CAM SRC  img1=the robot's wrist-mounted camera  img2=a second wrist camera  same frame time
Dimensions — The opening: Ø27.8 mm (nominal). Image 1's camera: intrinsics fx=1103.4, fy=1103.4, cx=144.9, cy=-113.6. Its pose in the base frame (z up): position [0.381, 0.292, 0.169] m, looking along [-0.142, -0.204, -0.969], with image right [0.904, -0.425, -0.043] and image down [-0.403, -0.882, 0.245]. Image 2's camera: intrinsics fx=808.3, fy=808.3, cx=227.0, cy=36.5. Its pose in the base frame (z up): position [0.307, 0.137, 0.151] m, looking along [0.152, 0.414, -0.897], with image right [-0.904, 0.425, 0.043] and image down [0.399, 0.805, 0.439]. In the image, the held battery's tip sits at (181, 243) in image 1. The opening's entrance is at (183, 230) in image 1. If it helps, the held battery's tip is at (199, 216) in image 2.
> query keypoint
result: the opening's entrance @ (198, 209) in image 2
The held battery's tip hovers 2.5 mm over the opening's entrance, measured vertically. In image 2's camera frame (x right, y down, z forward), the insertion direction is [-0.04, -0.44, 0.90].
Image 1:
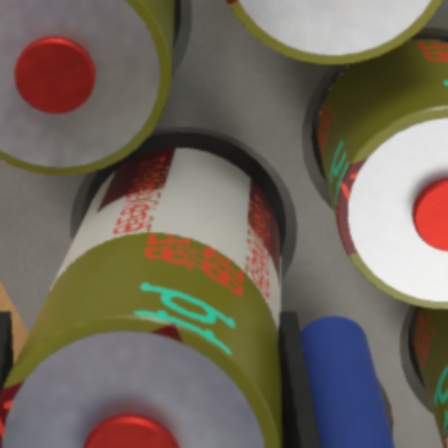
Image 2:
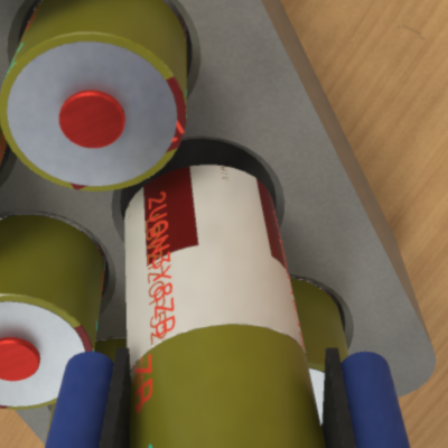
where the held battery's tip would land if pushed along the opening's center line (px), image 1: (181, 233)
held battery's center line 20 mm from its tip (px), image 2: (211, 316)
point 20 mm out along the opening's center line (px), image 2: (199, 290)
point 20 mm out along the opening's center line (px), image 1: (181, 324)

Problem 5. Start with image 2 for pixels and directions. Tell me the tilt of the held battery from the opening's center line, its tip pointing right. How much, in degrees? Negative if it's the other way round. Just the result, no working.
-4

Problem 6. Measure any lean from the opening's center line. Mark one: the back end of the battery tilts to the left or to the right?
right
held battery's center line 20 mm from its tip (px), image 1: (166, 310)

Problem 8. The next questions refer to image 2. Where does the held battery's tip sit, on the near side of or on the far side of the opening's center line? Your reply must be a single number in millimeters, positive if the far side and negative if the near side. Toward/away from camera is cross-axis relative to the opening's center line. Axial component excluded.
-0.4
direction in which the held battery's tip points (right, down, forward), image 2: [-0.12, -0.59, 0.80]

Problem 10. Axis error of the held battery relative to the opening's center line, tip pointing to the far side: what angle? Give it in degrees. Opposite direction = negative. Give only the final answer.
-11
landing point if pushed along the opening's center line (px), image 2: (199, 207)
